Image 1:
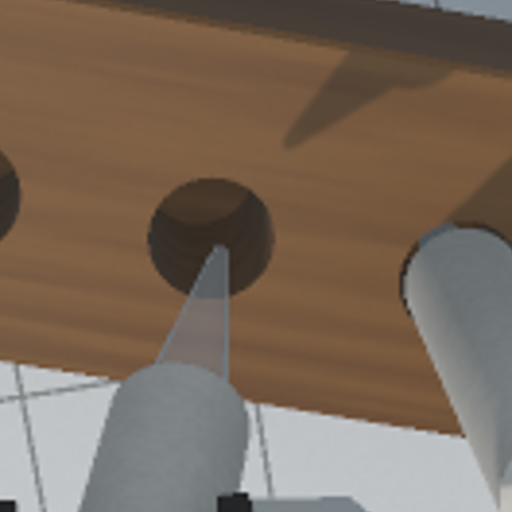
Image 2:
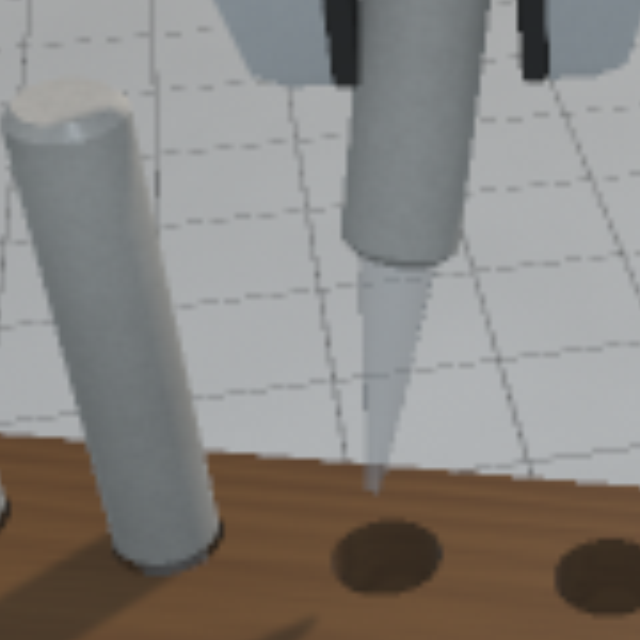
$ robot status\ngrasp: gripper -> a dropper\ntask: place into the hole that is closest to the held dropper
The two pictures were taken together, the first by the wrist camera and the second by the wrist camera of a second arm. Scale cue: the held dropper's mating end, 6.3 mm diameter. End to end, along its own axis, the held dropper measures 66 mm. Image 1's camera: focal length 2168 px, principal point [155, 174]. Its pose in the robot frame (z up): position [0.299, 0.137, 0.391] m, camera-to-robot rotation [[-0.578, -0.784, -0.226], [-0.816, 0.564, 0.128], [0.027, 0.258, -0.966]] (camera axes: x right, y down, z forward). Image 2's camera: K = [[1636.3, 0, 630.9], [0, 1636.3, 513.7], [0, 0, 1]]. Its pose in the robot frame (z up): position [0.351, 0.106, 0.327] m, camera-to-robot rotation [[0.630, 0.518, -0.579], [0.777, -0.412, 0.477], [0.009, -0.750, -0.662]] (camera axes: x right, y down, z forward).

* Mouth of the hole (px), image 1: [211, 238]
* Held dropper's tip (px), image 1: [220, 253]
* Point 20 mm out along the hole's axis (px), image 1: [226, 319]
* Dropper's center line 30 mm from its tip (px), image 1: [163, 488]
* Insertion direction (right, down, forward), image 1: [-0.03, -0.26, 0.97]
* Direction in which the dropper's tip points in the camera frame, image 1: [0.15, -0.46, 0.87]
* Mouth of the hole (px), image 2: [386, 556]
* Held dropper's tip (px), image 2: [373, 489]
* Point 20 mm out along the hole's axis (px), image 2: [364, 380]
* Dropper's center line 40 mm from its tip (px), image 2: [423, 21]
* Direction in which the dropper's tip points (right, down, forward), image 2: [-0.17, 0.87, 0.46]
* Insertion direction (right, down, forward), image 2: [-0.01, 0.75, 0.66]
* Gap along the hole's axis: 10 mm
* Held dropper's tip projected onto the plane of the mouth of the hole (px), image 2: [383, 569]
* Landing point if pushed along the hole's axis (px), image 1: [213, 218]
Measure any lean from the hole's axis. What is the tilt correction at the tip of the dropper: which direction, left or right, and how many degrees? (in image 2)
Right, 11.6°
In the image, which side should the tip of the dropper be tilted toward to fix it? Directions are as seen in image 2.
Right
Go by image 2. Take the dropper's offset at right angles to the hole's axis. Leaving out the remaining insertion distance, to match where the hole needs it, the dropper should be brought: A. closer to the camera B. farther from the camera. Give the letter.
B
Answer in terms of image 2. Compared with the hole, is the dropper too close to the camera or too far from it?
Too close
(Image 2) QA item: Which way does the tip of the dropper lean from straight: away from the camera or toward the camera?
The tip leans 11.6° toward the camera.
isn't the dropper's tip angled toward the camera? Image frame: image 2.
yes
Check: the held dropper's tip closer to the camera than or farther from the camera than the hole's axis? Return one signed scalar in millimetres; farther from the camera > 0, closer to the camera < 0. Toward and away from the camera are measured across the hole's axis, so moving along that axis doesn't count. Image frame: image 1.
-2
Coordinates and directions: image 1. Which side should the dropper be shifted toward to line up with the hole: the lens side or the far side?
the far side
